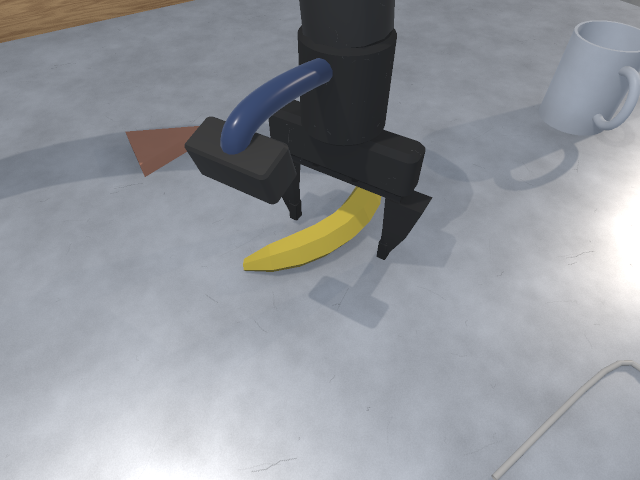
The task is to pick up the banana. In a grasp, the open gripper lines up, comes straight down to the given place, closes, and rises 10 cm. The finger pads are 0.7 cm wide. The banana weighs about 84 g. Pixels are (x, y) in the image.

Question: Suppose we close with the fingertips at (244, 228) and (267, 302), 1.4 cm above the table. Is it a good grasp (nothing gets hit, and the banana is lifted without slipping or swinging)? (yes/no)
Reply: no
